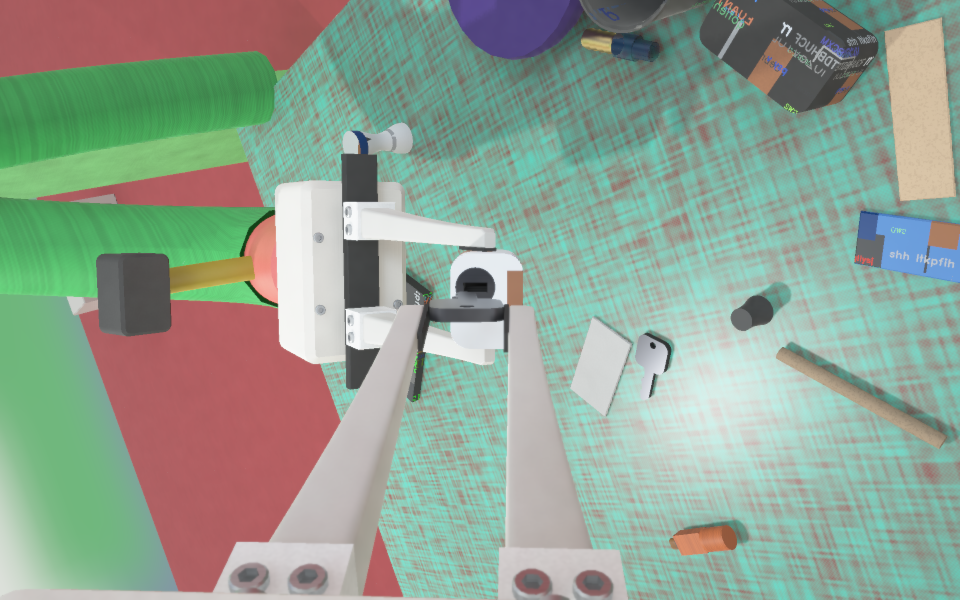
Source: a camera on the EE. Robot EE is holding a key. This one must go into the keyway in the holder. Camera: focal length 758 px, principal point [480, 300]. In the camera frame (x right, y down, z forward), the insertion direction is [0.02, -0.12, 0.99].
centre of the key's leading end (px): [463, 295]
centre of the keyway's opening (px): [475, 287]
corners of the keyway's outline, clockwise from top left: [463, 282], [487, 282], [487, 292], [463, 292]
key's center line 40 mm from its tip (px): [467, 315]
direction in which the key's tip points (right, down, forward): [-0.05, -0.13, 0.99]

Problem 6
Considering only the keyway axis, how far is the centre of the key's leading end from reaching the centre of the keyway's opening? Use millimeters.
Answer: Hard to tell when looking along the axis: roughly 0 to 23 mm. A look from the side would settle it.
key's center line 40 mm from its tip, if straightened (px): [456, 313]
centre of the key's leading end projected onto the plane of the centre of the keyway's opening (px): [465, 290]
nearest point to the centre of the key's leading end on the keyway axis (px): [473, 292]

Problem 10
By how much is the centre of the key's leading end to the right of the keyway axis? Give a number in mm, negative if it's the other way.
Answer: -3

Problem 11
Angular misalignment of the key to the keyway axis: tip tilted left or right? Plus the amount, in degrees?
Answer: left, 3.8 deg

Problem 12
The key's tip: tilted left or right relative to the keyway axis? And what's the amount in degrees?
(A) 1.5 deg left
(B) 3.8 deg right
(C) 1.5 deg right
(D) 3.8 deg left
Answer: D

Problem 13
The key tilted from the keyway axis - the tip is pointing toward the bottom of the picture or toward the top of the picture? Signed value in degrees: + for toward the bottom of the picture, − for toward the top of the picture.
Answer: -0.5
